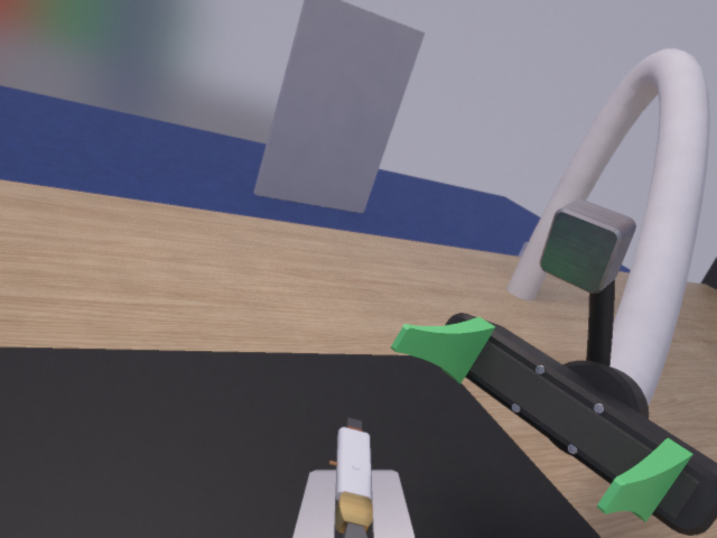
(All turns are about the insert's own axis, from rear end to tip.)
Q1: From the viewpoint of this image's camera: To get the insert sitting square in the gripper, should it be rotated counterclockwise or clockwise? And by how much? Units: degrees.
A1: counterclockwise, 18°

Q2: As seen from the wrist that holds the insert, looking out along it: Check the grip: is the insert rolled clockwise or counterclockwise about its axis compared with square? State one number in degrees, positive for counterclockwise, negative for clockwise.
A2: -18

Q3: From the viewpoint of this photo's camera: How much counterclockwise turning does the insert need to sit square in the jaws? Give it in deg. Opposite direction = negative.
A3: 18

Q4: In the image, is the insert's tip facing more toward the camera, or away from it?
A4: away

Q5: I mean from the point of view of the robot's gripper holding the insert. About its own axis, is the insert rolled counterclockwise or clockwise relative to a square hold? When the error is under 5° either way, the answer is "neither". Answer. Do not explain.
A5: clockwise
